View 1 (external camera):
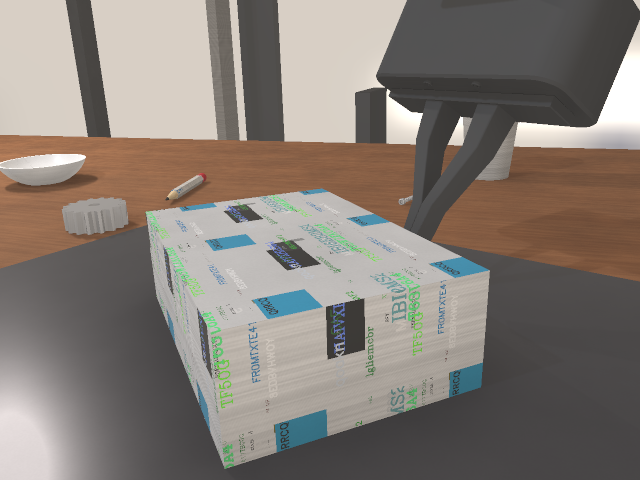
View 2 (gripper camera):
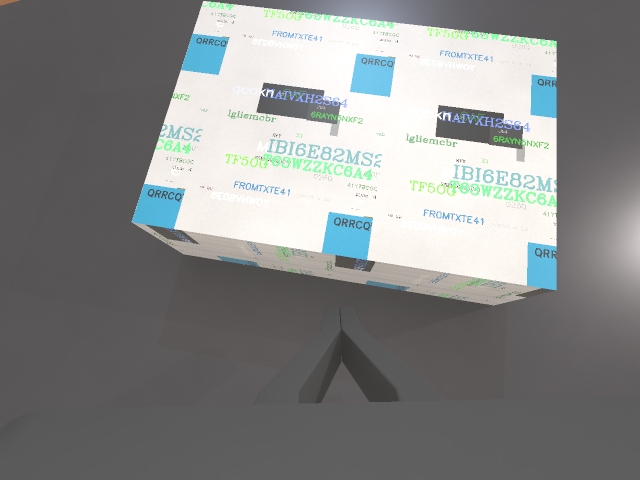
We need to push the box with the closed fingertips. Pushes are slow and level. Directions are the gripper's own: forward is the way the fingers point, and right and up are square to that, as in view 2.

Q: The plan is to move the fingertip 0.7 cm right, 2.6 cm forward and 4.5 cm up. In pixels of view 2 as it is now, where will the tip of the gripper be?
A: (351, 200)

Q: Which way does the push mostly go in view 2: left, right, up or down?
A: up

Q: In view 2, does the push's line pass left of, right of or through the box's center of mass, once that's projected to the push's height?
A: Through it

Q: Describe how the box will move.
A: It slides along with almost no turn.
